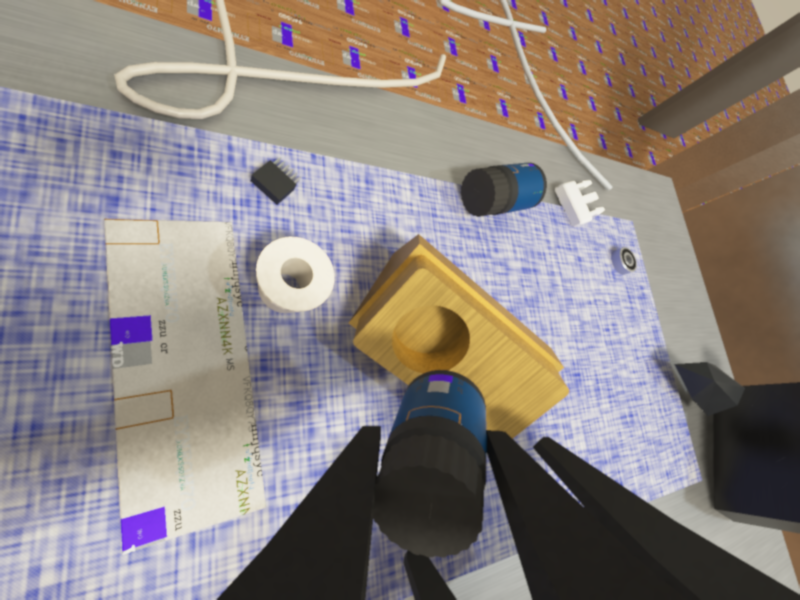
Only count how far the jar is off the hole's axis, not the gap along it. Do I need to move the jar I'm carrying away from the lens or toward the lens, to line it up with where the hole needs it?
I need to move it toward the lens.
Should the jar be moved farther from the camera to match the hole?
No
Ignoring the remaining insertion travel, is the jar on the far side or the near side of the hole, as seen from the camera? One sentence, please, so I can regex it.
It is on the far side.
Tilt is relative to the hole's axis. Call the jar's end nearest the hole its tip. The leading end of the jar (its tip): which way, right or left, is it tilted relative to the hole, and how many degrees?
Right, 9.7°
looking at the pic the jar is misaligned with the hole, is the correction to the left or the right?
to the left
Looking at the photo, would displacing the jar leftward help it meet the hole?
Yes
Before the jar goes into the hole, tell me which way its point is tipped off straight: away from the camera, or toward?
Away
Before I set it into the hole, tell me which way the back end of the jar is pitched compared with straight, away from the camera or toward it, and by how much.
Toward the camera by 7.0°
